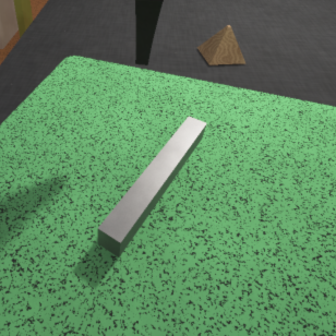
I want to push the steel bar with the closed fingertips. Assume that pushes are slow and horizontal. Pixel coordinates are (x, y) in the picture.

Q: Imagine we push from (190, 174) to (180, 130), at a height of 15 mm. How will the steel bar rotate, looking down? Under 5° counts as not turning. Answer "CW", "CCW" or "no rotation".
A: CCW
